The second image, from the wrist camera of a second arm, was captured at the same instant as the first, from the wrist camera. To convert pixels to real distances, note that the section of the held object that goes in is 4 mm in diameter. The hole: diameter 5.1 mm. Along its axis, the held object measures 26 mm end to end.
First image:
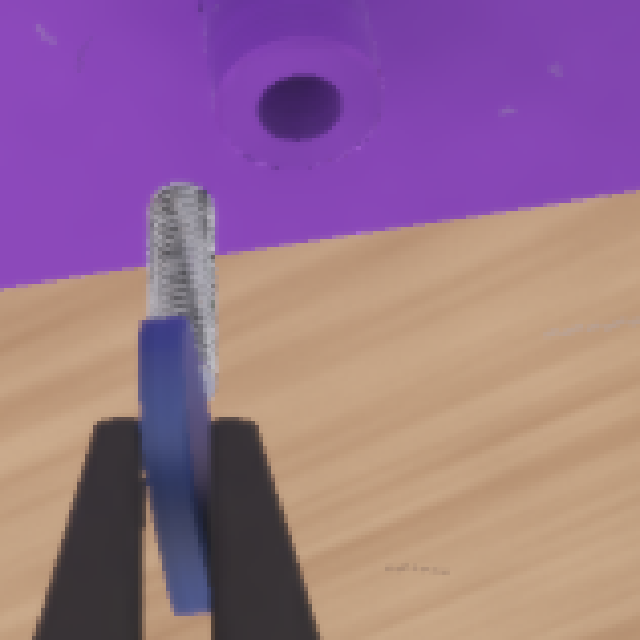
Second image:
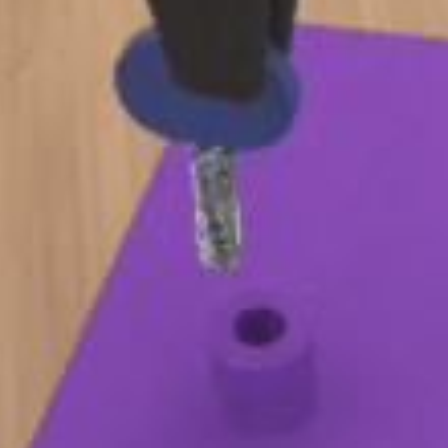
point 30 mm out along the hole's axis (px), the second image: (228, 73)
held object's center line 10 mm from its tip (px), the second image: (213, 175)
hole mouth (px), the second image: (259, 326)

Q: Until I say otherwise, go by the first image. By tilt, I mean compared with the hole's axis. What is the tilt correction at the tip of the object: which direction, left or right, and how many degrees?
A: Left, 4°
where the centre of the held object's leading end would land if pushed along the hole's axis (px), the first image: (180, 202)

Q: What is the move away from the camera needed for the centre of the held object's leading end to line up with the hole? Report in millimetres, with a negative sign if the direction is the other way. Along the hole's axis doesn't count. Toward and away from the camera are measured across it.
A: -6.0

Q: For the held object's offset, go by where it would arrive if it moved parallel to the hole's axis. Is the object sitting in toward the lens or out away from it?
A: out
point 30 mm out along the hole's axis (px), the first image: (374, 517)
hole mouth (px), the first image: (300, 107)
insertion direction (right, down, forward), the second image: [-0.01, 0.73, 0.68]
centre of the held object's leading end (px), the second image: (220, 257)
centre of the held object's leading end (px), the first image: (181, 205)
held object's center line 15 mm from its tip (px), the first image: (182, 394)
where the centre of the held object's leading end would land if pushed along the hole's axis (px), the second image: (220, 259)

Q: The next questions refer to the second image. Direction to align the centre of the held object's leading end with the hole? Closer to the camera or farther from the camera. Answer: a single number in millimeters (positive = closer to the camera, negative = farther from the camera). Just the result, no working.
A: +9.4

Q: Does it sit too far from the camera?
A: Yes.
